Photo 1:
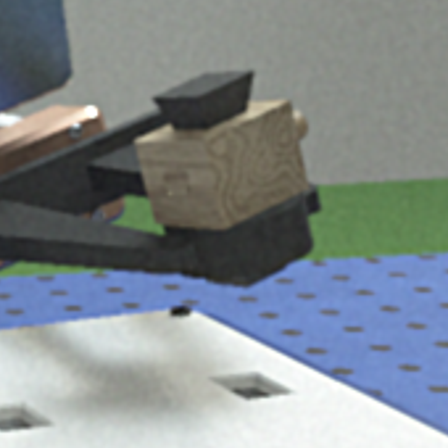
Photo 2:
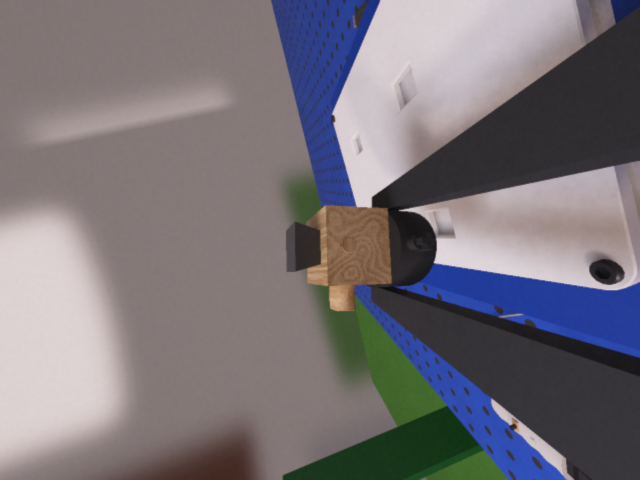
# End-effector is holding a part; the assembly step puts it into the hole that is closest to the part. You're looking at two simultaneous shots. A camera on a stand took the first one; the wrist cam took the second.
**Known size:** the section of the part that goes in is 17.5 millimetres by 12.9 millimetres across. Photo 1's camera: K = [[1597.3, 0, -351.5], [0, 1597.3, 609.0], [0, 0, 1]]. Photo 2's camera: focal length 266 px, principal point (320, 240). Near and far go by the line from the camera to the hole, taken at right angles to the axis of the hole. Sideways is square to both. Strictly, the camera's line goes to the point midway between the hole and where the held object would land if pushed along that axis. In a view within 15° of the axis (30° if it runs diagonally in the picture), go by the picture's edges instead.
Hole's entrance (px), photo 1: (252, 385)
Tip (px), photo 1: (246, 276)
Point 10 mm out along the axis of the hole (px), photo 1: (256, 348)
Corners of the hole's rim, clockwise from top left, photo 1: (211, 378), (255, 372), (293, 392), (247, 398)
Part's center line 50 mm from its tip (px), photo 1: (203, 92)
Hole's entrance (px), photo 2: (439, 223)
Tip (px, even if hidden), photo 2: (413, 249)
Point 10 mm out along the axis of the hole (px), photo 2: (421, 229)
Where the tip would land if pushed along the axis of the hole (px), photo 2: (464, 232)
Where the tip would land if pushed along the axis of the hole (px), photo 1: (235, 365)
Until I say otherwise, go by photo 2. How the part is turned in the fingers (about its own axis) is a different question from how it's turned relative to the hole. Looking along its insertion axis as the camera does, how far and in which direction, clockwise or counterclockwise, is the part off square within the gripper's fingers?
It's 6° counterclockwise off square in the fingers.
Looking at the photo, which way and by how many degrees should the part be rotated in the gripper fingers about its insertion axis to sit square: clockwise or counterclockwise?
clockwise, 6°
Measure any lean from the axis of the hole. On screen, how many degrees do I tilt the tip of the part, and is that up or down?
15°, up
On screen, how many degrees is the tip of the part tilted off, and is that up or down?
15°, down
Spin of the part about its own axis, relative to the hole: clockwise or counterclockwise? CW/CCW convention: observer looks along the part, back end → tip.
Counterclockwise
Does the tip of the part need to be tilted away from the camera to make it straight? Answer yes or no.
no
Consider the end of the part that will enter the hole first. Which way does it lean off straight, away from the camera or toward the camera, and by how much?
Away from the camera, 10°
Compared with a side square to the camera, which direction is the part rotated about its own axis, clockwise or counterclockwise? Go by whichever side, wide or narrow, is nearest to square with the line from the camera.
Counterclockwise
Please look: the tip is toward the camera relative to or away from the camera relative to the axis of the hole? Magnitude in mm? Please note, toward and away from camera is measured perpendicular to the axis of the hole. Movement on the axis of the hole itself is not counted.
Toward, 15 mm
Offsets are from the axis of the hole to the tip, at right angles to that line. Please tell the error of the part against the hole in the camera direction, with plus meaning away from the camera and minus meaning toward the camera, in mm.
-15 mm
